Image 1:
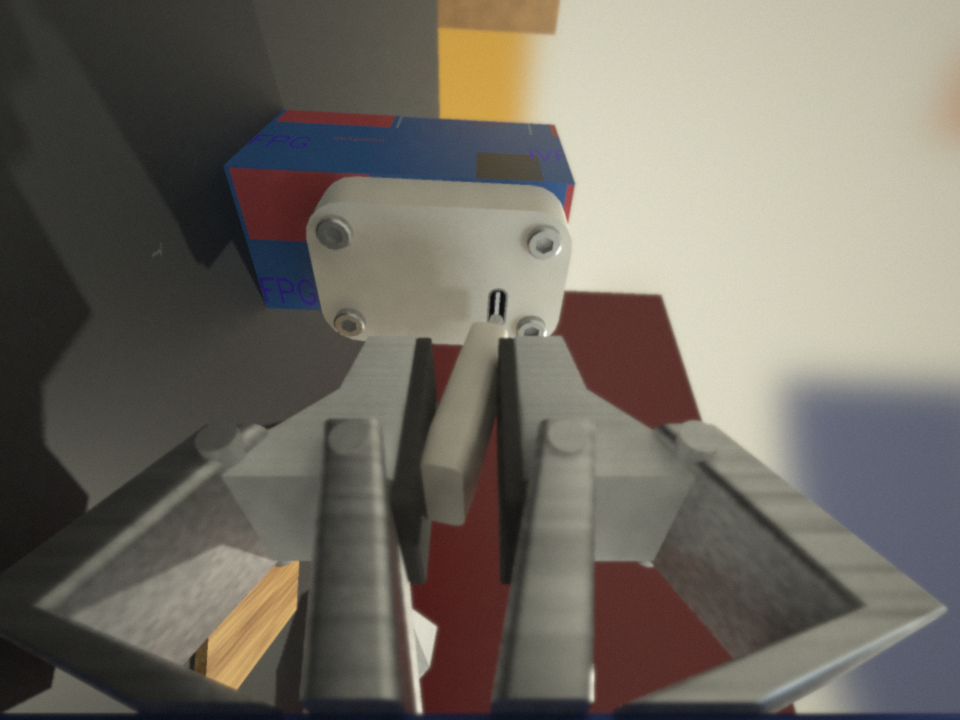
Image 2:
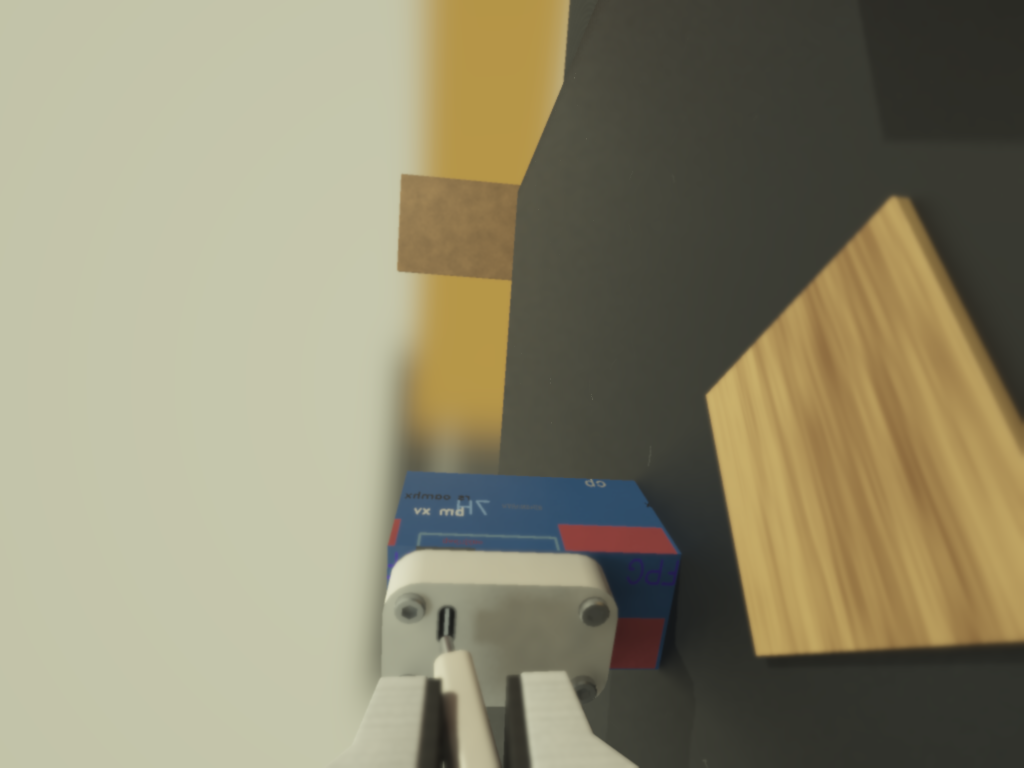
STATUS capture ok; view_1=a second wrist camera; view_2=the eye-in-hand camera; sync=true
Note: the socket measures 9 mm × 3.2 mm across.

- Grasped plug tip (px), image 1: [496, 331]
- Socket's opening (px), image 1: [497, 308]
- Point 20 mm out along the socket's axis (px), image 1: [499, 378]
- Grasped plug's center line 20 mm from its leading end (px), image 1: [472, 405]
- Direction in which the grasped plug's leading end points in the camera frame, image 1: [0.21, -0.62, 0.75]
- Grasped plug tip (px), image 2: [445, 652]
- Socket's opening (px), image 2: [446, 625]
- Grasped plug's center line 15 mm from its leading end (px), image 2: [461, 722]
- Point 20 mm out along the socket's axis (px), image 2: [441, 711]
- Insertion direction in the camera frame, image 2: [-0.07, -0.28, 0.96]
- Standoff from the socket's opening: 7.3 mm
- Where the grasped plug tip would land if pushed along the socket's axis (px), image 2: [447, 624]
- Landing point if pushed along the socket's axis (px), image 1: [496, 308]
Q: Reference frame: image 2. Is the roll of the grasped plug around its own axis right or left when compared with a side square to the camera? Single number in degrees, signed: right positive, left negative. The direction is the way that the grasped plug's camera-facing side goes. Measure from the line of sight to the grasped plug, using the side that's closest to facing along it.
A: 9
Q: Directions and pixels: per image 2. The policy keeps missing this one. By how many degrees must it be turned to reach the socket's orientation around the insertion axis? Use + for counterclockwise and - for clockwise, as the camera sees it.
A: -3°
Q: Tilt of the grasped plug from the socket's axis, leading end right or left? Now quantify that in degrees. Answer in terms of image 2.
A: 12° left
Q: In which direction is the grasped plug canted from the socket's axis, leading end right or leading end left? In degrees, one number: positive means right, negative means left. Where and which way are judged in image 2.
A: -12
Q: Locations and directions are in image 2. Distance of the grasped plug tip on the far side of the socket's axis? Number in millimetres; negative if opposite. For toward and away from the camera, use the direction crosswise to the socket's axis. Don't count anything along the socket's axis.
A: -0.1
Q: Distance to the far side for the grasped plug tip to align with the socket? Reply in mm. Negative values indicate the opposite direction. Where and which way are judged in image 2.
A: 0.1
